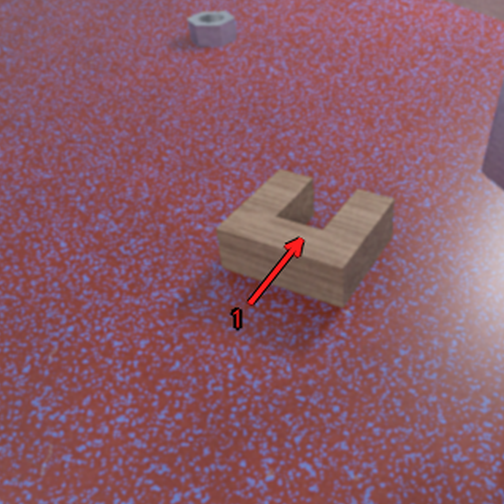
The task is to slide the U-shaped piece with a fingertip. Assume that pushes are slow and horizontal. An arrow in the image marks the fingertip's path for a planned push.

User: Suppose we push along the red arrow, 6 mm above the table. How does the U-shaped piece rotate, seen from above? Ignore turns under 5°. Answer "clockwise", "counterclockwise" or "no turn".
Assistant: clockwise
